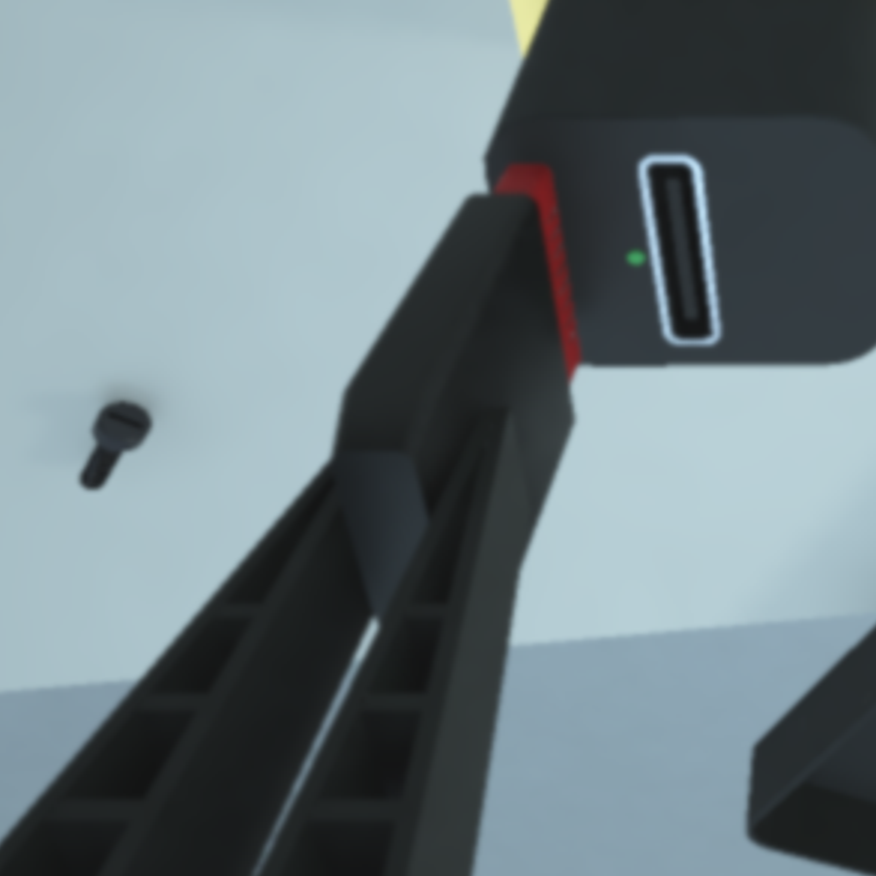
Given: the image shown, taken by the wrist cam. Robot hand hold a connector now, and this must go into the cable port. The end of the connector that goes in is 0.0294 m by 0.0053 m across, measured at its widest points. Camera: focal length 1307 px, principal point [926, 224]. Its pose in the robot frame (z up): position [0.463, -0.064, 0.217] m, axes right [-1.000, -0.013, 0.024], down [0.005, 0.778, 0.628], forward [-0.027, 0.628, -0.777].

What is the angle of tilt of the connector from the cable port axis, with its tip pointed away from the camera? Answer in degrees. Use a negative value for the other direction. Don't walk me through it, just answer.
8
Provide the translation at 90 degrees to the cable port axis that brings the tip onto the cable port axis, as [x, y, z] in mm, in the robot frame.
[-16.2, 1.6, 0.0]
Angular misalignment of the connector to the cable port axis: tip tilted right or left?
Right
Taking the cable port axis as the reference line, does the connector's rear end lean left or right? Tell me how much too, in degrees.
Left, 4°
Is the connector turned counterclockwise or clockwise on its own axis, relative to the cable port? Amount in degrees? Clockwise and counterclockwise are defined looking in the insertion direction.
Counterclockwise, 1°
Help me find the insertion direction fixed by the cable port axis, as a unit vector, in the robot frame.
[0.00, 0.00, -1.00]
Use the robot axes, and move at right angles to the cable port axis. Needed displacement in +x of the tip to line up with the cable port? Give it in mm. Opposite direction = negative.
-16
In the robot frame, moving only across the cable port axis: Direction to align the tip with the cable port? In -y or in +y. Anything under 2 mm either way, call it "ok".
ok
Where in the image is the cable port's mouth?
[681, 255]
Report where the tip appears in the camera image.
[545, 267]
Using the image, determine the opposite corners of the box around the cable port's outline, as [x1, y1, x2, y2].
[644, 161, 715, 340]
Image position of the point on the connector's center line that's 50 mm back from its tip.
[408, 556]
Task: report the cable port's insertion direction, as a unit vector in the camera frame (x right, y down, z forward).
[-0.02, -0.63, 0.78]
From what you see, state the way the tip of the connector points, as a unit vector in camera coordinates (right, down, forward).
[0.00, -0.50, 0.87]
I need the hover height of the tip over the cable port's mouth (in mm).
4 mm
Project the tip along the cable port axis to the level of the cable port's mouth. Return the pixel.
[552, 246]
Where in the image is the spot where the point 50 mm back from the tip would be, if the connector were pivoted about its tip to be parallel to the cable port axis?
[439, 611]
